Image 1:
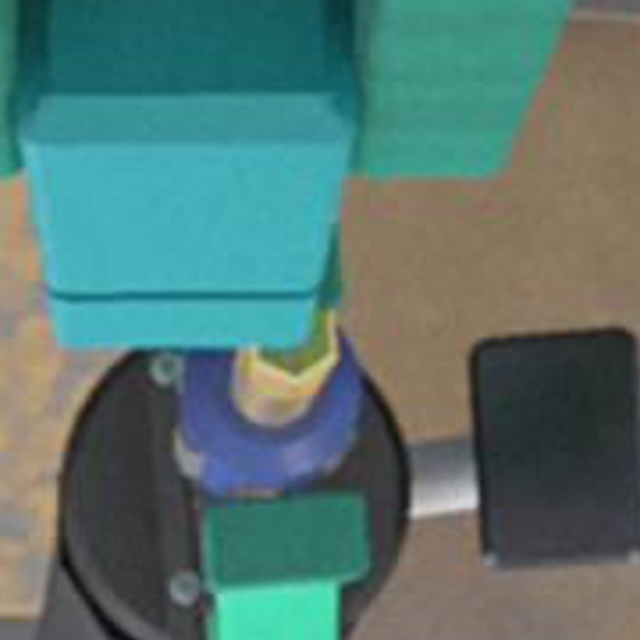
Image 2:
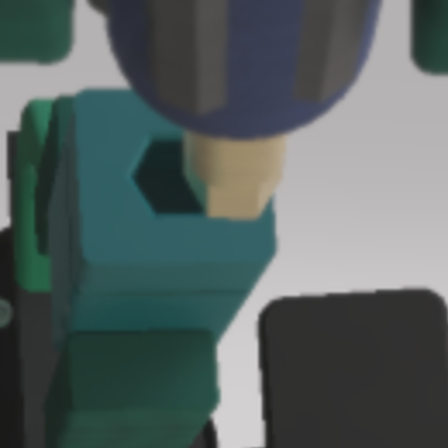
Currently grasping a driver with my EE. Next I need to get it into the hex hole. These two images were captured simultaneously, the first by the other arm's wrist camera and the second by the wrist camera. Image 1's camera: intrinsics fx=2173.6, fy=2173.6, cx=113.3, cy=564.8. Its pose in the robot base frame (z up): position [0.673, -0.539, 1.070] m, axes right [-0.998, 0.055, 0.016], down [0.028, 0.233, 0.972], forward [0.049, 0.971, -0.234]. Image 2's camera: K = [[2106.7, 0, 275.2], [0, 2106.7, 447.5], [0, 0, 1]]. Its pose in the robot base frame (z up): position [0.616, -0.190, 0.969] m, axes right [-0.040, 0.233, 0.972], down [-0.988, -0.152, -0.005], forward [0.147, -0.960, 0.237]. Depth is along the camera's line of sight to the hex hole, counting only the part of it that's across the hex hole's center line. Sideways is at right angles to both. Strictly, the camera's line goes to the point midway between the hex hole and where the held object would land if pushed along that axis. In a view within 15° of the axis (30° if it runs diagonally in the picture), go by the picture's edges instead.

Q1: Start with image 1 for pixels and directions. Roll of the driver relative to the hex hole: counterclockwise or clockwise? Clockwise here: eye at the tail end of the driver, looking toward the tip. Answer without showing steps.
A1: clockwise

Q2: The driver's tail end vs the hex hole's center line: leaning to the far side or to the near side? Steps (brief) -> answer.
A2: Tip at (293, 336)
50 mm back along its center line: (266, 400)
If it were straight, that would be at (266, 465)
The difference has a component of 63.6 px to the far side
At about 9.01 px/mm, that's 63.6 / 9.01 = 7.1 mm
Its tail end leans asin(7.1 / 50) = 8° that way, so its tip points to the near side
=> far side
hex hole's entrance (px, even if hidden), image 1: (180, 214)
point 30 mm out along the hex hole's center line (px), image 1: (178, 331)
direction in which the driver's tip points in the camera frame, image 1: [-0.02, -0.03, -1.00]
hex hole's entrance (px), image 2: (176, 174)
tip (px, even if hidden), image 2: (233, 179)
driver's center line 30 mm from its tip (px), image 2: (238, 55)
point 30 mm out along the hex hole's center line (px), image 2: (220, 68)
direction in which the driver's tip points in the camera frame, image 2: [-0.03, 0.17, 0.98]
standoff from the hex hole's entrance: 29.4 mm
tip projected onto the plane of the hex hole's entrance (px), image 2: (187, 268)
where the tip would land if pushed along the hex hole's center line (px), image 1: (316, 221)

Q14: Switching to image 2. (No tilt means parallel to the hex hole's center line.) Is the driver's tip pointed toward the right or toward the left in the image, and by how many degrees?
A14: Toward the right, 7°

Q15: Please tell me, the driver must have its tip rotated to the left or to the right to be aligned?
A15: To the left.

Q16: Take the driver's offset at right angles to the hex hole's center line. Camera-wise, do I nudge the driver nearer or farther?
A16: farther
